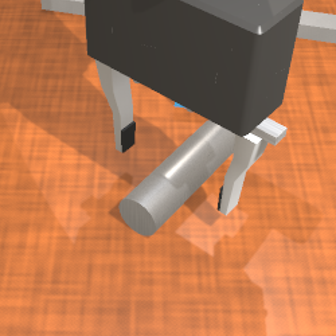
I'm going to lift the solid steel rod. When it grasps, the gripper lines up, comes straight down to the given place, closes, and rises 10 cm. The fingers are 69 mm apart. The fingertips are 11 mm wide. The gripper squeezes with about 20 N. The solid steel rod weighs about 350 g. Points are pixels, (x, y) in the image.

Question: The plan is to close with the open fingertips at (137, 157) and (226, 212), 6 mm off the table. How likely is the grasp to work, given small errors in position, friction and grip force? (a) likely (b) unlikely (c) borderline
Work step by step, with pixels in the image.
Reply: Way in: clear.
The fingers overlap it by 20 mm from their tips.
Width at the pads: 26 mm
Once gripped, the pads press on it head-on.
Weight: about 350 g
Center of mass: (180, 175), 0 mm horizontally from the middle of where it's gripped
The pads can hold that.
Answer: a
